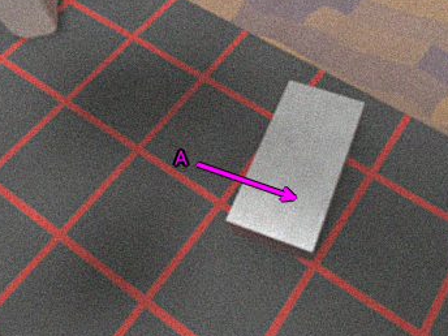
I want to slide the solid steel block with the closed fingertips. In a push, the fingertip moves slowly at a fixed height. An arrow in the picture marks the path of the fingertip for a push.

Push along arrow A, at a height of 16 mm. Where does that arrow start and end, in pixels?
From (198, 164) to (293, 197)

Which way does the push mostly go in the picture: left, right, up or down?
right

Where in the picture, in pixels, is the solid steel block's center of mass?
(299, 167)

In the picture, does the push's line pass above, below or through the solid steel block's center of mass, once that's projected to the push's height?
Below it

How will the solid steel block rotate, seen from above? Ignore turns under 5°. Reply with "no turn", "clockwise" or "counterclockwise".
counterclockwise
